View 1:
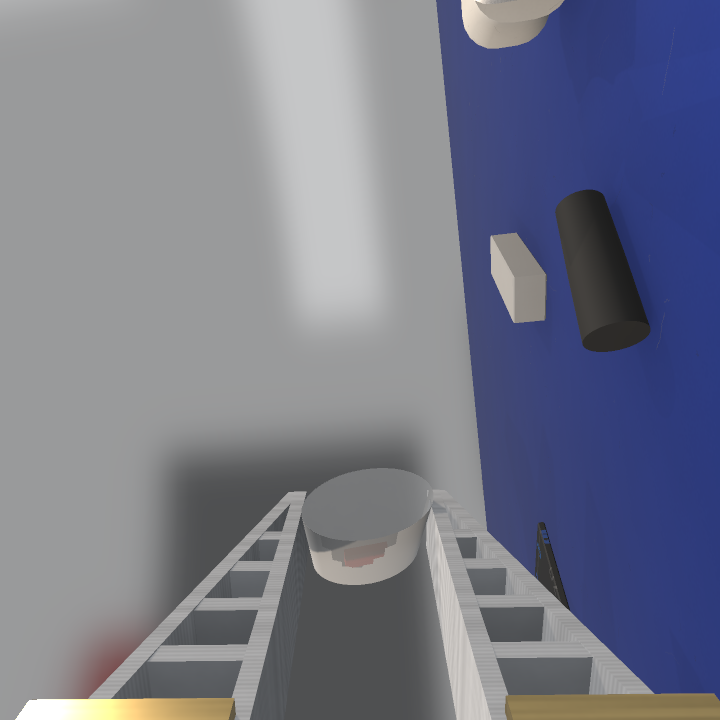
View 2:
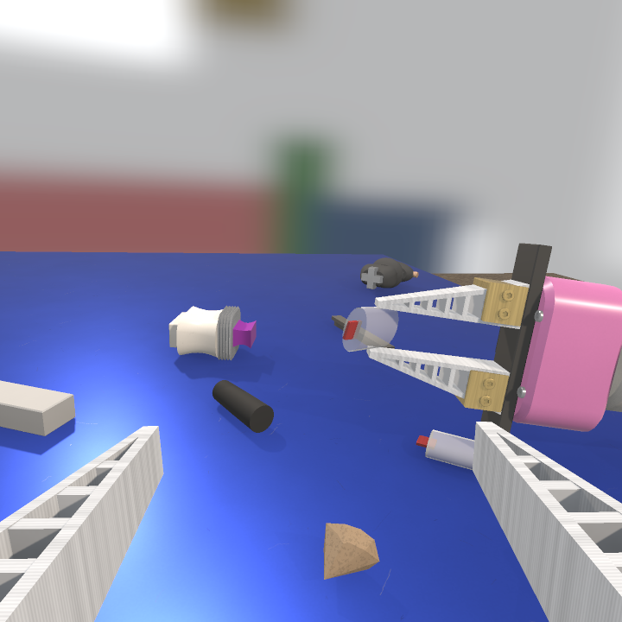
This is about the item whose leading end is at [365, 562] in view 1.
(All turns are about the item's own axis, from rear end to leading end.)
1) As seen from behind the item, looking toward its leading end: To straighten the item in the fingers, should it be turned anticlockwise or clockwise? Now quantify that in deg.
clockwise, 10°
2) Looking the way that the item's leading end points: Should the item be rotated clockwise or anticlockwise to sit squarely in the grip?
clockwise
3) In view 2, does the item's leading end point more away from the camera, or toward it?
toward
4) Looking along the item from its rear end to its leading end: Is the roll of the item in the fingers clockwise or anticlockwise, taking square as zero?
anticlockwise
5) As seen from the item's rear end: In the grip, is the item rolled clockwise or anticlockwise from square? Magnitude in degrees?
anticlockwise, 10°
